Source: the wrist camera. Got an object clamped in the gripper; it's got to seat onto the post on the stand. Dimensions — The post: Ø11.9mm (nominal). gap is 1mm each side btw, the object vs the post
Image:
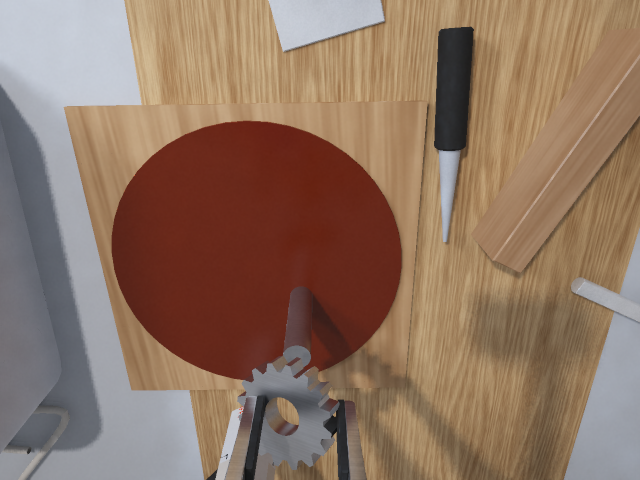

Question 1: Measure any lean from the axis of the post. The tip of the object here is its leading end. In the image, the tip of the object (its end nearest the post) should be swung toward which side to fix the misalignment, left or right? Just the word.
left
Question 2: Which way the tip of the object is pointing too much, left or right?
It points too much to the right.
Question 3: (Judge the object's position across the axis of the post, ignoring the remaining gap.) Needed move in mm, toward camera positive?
1.4 mm
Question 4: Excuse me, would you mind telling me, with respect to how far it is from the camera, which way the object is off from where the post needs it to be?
Too far from the camera
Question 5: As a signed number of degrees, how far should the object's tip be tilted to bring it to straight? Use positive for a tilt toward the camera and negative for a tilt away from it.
+15°
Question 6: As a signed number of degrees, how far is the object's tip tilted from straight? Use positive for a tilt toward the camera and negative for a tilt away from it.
-15°
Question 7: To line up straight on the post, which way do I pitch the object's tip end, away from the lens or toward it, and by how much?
Toward the lens, 15°
